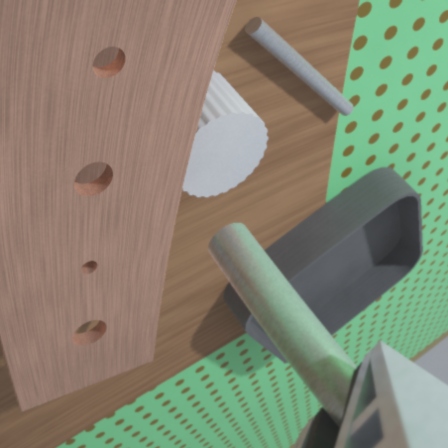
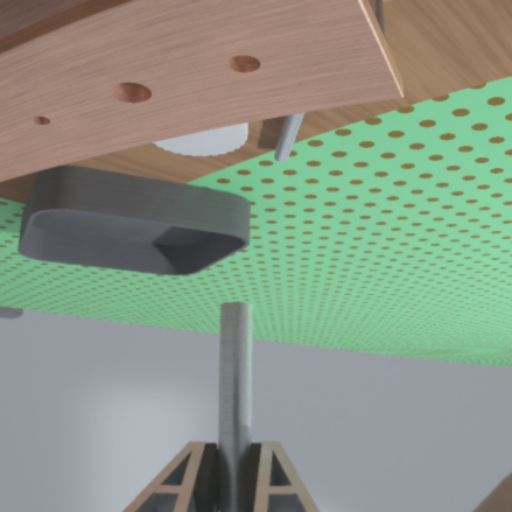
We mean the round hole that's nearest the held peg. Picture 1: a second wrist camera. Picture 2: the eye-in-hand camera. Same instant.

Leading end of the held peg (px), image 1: (227, 239)
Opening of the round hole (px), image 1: (109, 62)
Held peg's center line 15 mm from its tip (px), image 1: (280, 311)
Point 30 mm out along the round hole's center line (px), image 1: (154, 135)
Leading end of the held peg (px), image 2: (236, 304)
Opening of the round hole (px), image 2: (244, 64)
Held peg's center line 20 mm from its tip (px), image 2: (235, 399)
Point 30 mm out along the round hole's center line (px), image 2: (238, 176)
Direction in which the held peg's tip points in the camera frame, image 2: [0.00, -0.99, 0.16]
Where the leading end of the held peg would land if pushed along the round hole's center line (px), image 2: (245, 64)
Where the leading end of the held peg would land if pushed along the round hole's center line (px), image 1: (110, 61)
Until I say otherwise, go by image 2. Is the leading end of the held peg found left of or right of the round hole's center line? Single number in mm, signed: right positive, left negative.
0.4
